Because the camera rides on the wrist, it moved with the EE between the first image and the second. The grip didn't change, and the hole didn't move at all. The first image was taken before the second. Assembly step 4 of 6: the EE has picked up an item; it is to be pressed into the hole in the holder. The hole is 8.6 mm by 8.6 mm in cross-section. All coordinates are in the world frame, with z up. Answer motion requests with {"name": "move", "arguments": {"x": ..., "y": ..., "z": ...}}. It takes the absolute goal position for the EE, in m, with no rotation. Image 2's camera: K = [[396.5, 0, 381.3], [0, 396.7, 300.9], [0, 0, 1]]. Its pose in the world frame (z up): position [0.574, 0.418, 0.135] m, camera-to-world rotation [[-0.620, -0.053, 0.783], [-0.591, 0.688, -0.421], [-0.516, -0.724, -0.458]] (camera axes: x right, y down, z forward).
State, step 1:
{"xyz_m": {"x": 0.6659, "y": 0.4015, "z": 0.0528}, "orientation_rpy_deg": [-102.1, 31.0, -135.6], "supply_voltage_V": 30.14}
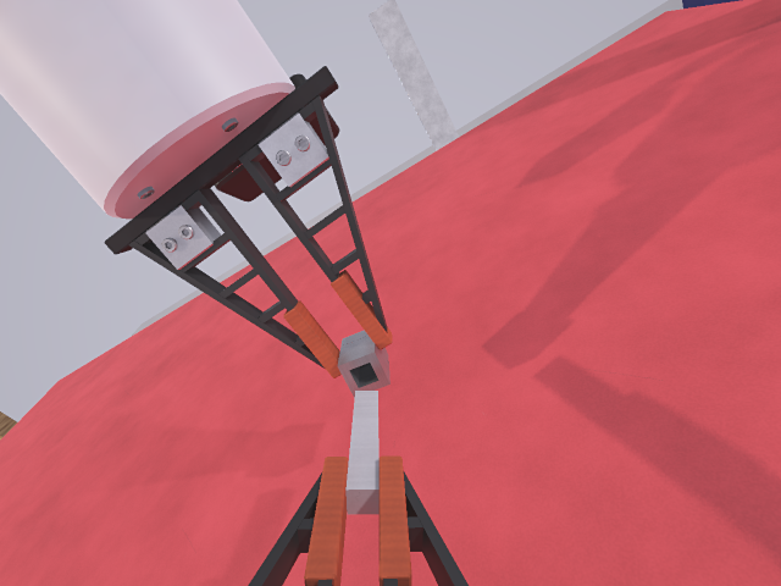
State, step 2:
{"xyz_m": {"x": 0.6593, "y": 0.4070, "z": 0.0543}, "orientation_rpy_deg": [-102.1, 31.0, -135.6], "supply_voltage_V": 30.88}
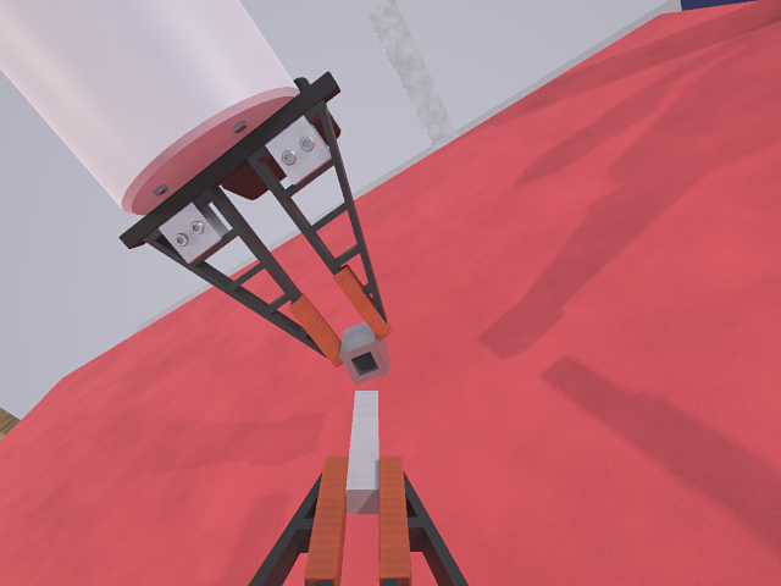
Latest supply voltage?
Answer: 30.88 V
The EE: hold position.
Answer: {"name": "move", "arguments": {"x": 0.6593, "y": 0.4070, "z": 0.0543}}
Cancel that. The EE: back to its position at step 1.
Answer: {"name": "move", "arguments": {"x": 0.6659, "y": 0.4015, "z": 0.0528}}
